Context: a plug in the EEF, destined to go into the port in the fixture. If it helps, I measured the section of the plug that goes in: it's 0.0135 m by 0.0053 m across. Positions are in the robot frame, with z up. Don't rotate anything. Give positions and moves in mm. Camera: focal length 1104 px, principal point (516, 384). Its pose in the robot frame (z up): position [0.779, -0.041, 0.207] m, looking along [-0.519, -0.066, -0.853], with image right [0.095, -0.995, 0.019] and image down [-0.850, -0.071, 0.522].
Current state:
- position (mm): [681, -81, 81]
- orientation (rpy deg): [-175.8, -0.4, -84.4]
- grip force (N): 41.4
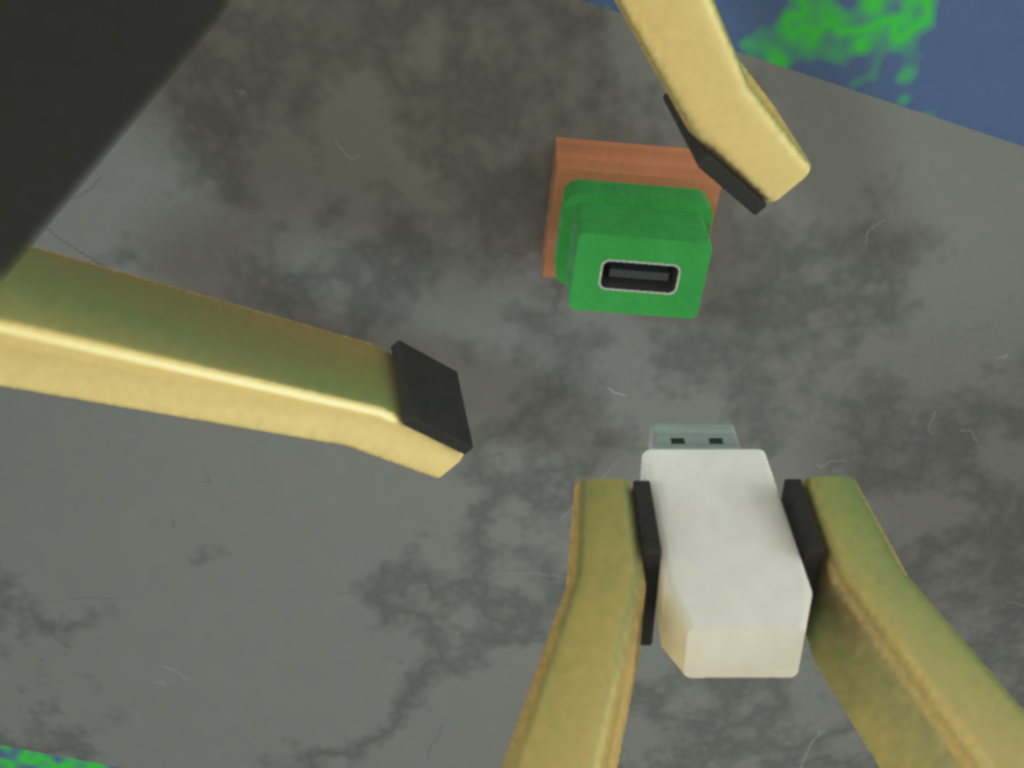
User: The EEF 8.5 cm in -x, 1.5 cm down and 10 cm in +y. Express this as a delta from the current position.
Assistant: [-85, 100, -15]

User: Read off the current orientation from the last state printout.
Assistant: [-175.8, -0.4, -84.4]

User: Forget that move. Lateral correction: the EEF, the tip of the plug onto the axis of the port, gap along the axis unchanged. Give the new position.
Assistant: [690, -75, 82]
